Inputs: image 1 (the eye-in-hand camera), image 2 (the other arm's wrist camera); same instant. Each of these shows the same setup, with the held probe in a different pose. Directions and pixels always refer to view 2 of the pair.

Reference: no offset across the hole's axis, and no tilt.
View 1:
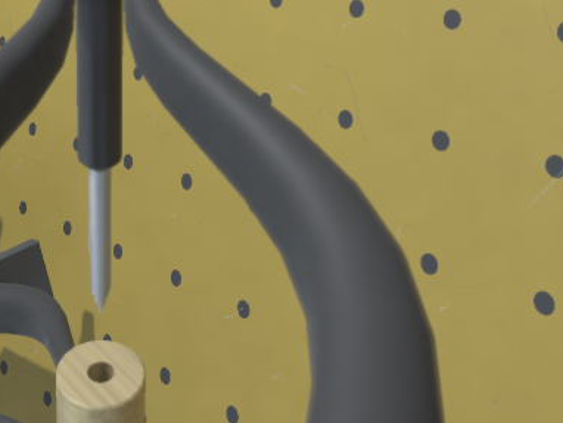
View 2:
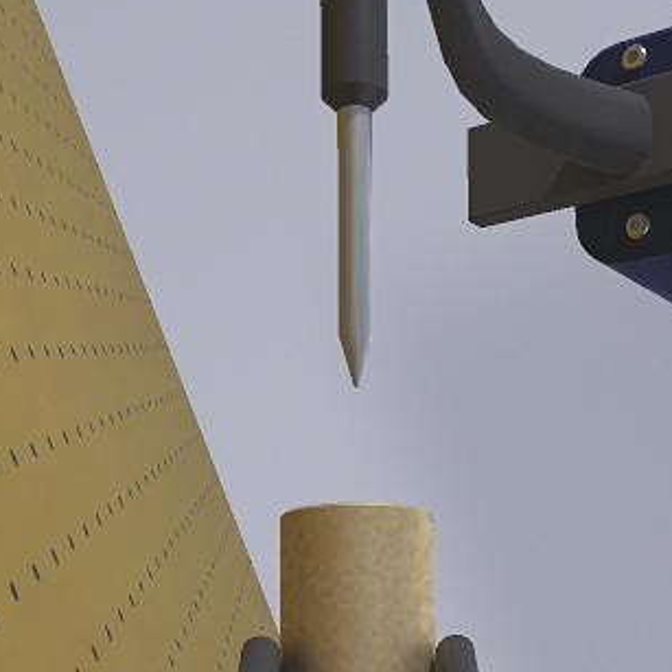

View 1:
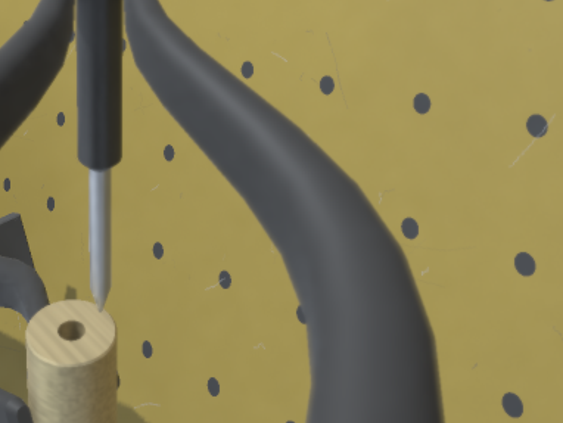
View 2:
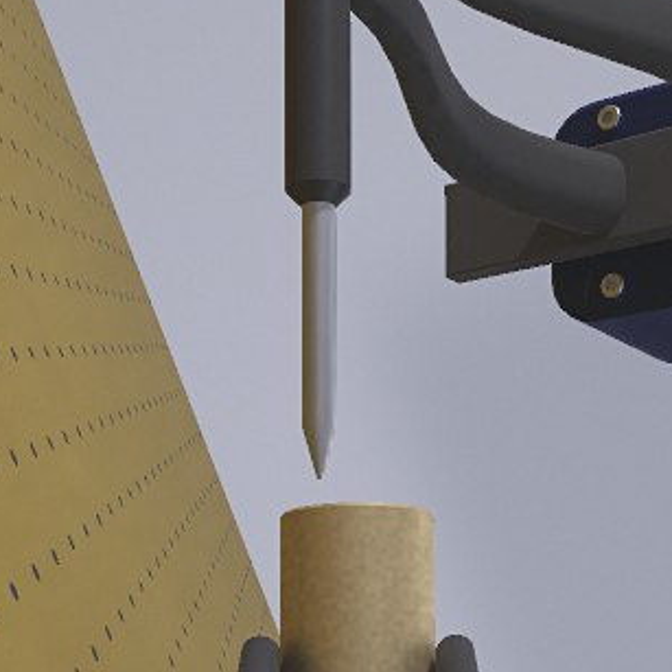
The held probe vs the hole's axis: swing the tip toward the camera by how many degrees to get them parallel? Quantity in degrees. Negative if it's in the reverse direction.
0
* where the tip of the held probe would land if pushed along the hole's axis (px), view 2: (319, 519)
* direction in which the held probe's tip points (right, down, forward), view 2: [0.01, 1.00, -0.08]

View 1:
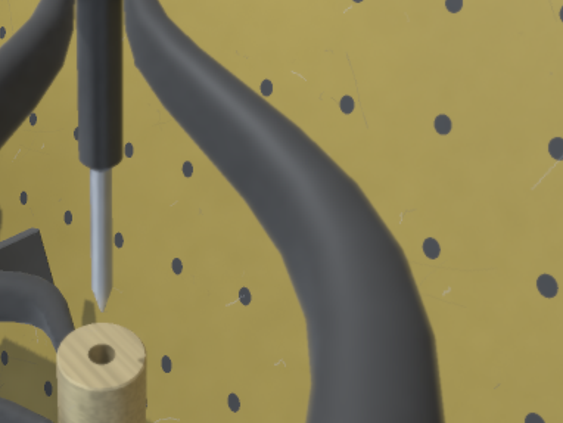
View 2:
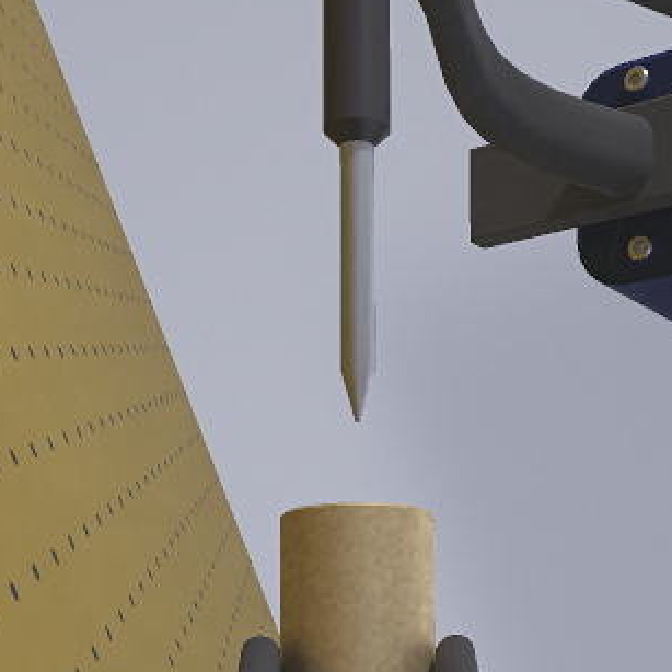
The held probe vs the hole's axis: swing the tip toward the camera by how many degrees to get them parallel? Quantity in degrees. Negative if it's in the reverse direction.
0
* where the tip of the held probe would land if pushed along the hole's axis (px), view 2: (358, 514)
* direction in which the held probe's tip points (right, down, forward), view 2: [0.01, 1.00, -0.08]

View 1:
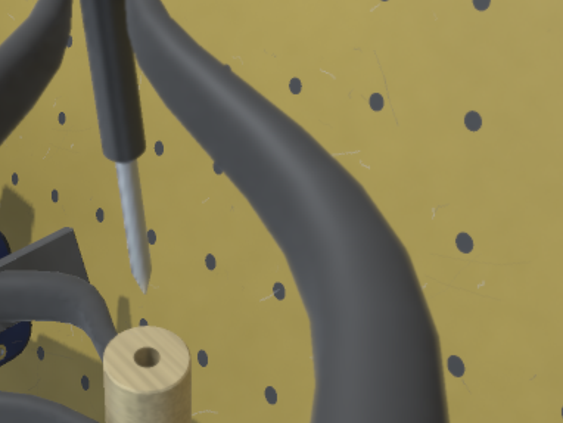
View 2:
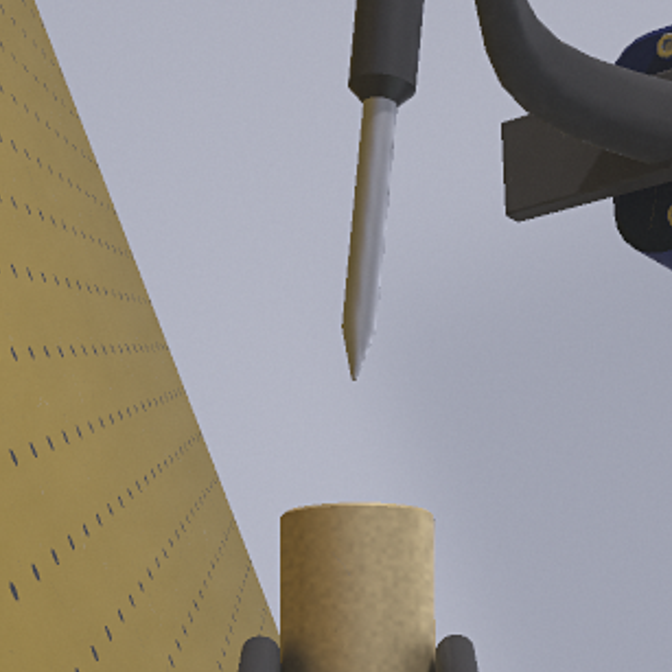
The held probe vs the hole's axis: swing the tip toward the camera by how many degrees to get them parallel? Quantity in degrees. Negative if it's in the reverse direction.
1
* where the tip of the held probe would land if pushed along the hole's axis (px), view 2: (355, 513)
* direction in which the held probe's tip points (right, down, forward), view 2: [-0.09, 0.99, -0.07]

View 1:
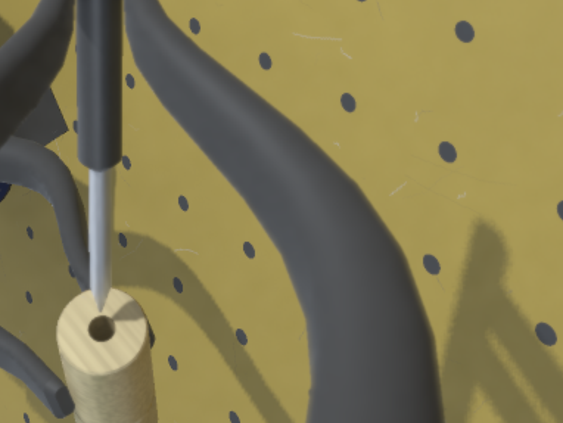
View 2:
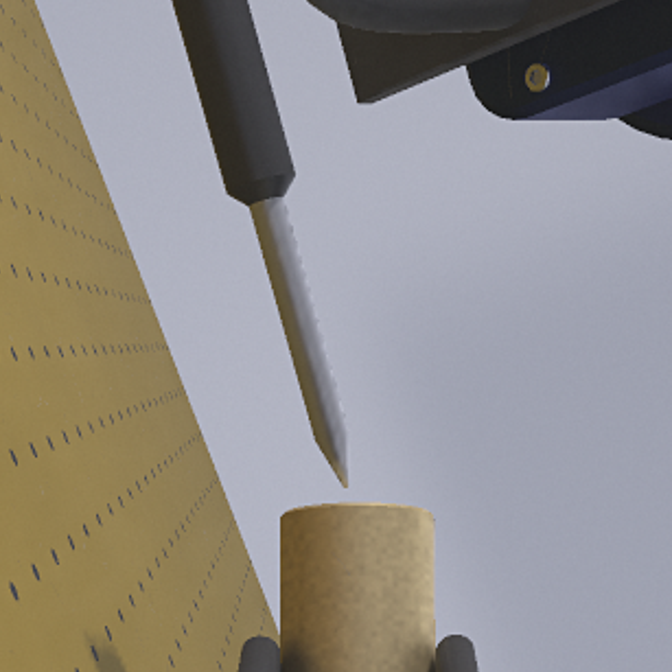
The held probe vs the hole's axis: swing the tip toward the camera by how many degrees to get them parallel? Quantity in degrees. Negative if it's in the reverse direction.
13
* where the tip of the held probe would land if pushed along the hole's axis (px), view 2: (346, 512)
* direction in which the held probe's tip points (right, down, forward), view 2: [0.27, 0.95, 0.15]

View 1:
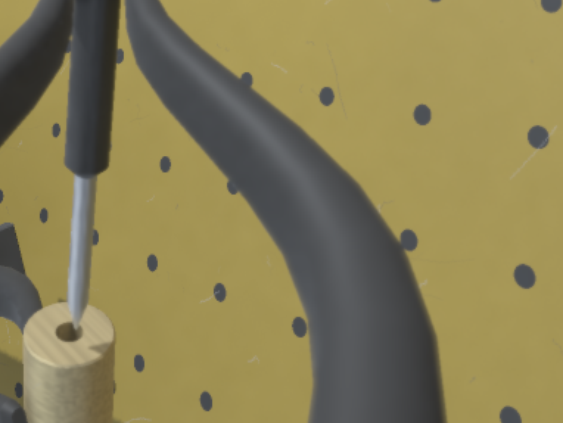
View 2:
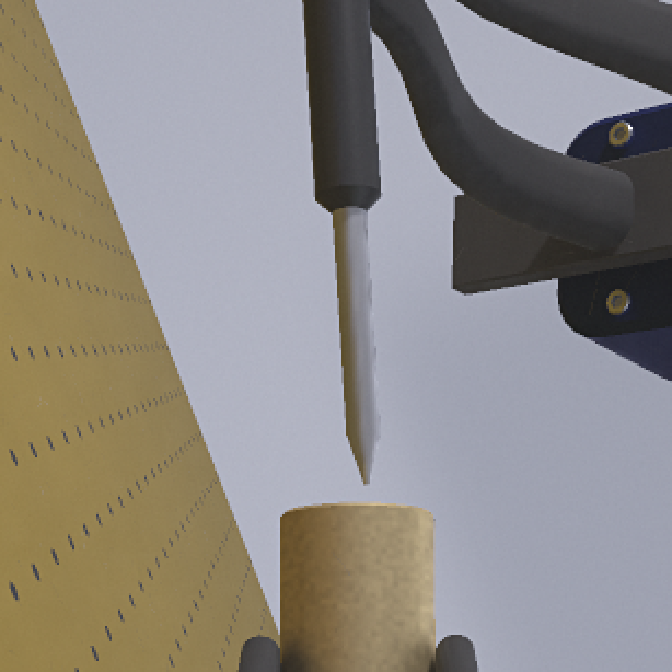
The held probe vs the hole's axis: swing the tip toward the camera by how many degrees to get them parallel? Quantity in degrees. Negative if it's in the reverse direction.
1
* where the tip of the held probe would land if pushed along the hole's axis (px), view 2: (366, 519)
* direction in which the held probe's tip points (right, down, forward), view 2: [0.07, 1.00, -0.07]
